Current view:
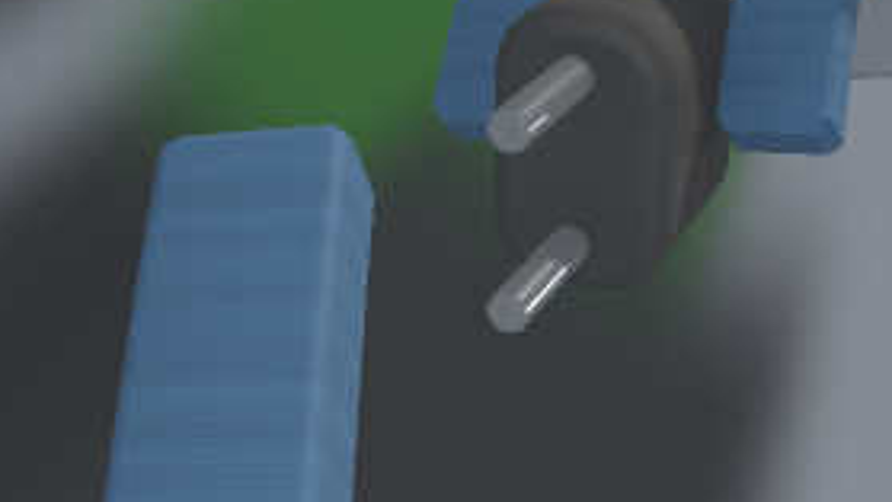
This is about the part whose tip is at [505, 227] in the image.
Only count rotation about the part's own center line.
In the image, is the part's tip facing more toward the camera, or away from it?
toward

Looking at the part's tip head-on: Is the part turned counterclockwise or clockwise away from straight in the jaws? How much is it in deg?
clockwise, 8°
